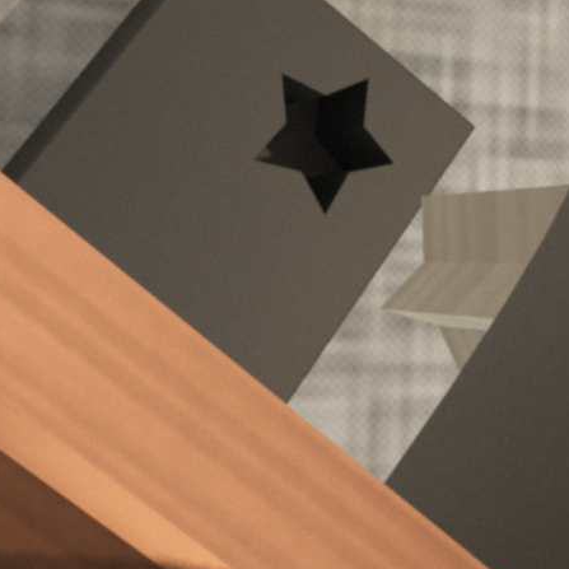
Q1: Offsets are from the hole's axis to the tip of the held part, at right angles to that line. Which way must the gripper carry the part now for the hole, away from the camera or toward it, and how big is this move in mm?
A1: Away from the camera, 17 mm.

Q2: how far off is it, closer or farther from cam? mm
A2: closer, 17 mm

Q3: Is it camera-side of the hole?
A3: Yes.

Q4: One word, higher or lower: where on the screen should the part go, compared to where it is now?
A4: higher

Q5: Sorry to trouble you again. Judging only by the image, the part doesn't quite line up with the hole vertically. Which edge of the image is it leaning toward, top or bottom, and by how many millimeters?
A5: Bottom, 19 mm

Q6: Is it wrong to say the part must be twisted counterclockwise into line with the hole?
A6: No

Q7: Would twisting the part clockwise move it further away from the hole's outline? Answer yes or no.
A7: Yes

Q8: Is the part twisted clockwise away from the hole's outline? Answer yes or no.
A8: Yes
